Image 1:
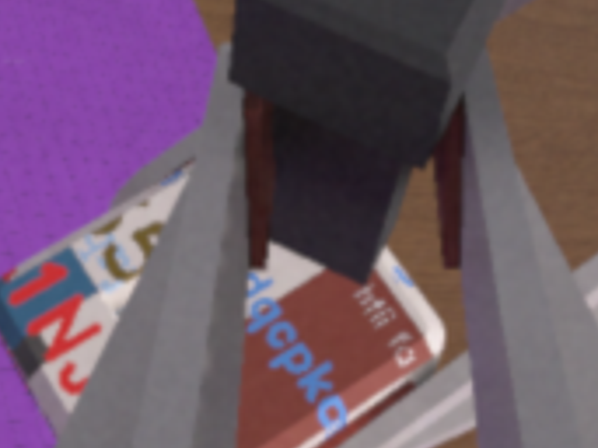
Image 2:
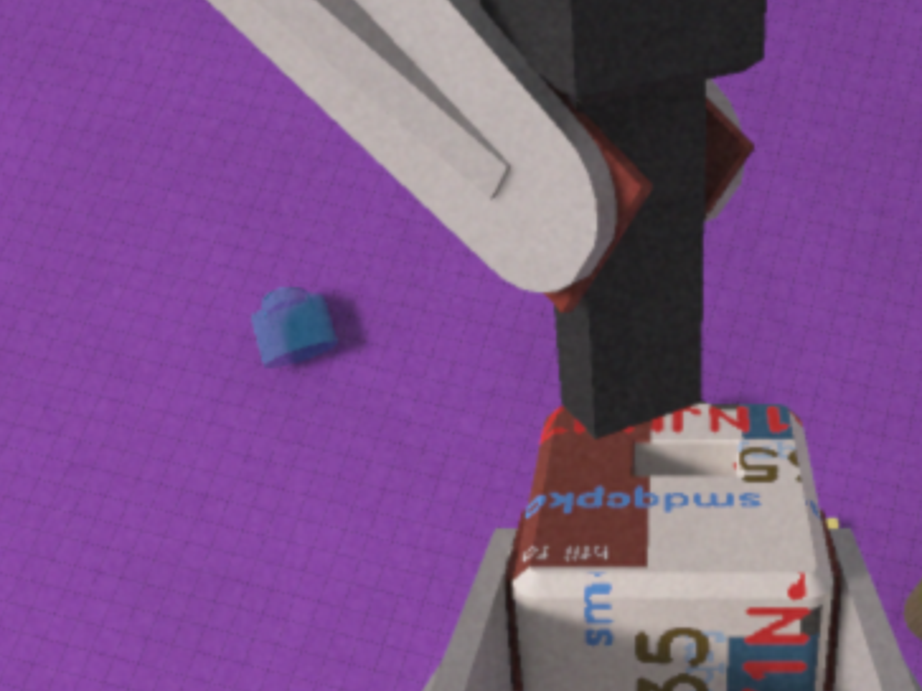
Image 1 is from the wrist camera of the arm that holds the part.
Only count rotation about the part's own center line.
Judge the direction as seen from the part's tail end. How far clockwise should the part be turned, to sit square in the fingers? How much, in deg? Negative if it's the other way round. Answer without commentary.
-24.8
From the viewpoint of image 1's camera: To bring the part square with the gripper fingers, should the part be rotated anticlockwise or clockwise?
anticlockwise
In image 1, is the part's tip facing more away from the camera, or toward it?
away
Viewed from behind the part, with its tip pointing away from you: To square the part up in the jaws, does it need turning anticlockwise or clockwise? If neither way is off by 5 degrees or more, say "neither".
anticlockwise
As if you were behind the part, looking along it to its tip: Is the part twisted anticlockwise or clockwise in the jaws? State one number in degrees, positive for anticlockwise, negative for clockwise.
-24.8
